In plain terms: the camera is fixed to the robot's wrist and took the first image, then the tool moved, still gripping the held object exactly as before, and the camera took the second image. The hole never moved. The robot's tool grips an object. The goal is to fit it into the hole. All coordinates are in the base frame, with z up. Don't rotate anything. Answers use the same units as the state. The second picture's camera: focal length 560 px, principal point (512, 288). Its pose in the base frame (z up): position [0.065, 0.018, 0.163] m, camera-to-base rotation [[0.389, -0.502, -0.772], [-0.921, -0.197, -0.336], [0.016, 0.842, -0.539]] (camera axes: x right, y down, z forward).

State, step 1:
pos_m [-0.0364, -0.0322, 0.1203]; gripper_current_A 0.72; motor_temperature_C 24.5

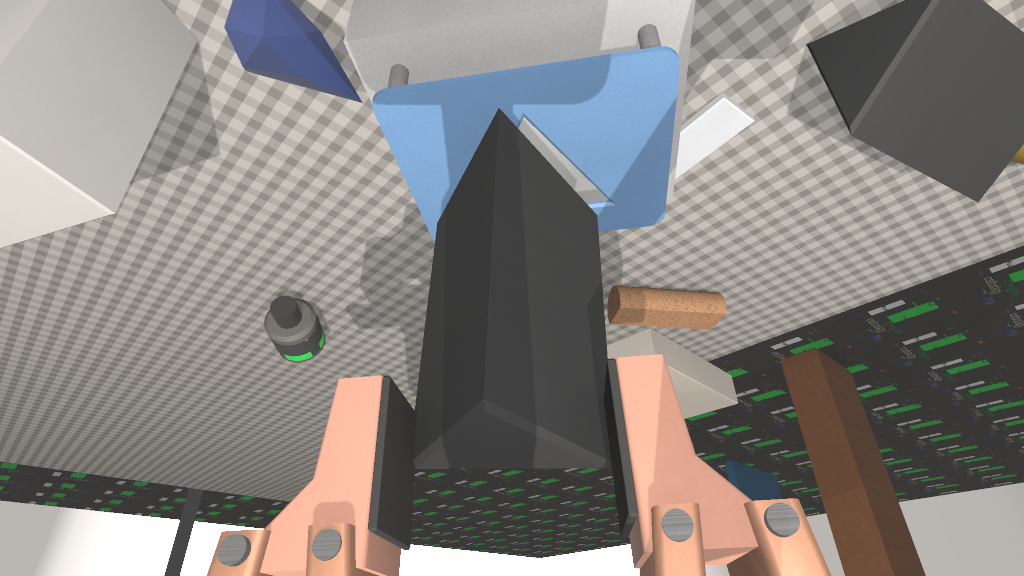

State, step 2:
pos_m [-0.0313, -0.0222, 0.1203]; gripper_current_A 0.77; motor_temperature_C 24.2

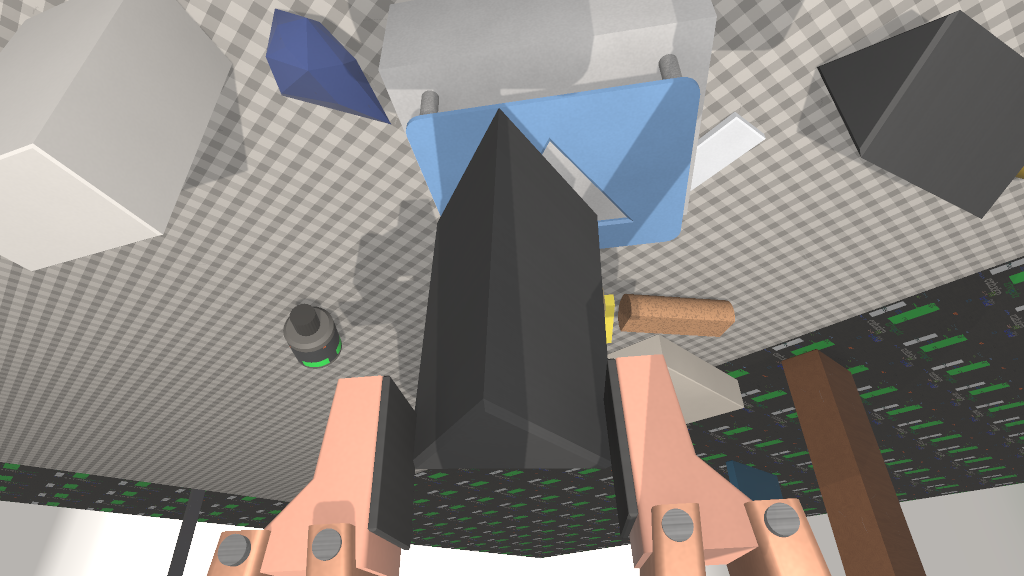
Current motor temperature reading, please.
24.2 C

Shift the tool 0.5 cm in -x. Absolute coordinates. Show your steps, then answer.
Now at [-0.0313, -0.0222, 0.1203]
Move by [-0.0050, 0.0000, 0.0000]
x: -0.0313 - 0.0050 = -0.0363
y: -0.0222 + 0.0000 = -0.0222
z: 0.1203 + 0.0000 = 0.1203
=> [-0.0363, -0.0222, 0.1203]
